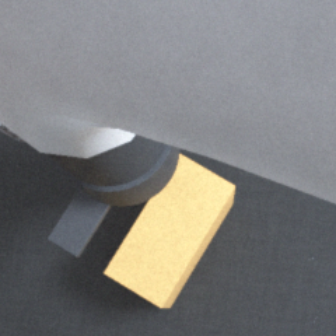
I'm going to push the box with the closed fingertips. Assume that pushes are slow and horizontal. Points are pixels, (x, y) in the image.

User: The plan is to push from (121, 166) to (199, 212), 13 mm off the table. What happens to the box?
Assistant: It slides, and turns clockwise by about 20° (seen from above).

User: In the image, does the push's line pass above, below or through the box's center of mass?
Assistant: Above it

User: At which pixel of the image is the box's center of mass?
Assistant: (174, 235)
